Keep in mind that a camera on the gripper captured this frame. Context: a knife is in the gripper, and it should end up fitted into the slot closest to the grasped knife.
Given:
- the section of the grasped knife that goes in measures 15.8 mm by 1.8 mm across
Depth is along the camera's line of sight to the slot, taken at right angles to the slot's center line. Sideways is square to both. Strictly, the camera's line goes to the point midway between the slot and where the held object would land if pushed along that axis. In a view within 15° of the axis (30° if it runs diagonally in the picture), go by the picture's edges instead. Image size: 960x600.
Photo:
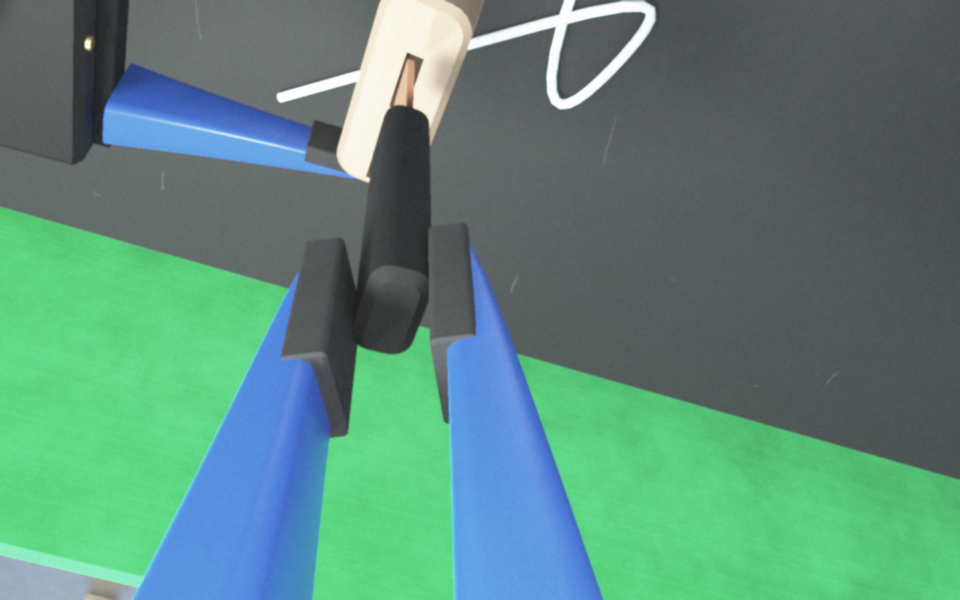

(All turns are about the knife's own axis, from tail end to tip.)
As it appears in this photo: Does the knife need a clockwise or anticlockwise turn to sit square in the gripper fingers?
anticlockwise
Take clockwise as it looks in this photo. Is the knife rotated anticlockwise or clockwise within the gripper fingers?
clockwise
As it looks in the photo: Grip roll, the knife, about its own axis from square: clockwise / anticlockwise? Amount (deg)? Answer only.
clockwise, 25.4 degrees
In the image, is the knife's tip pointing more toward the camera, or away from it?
away
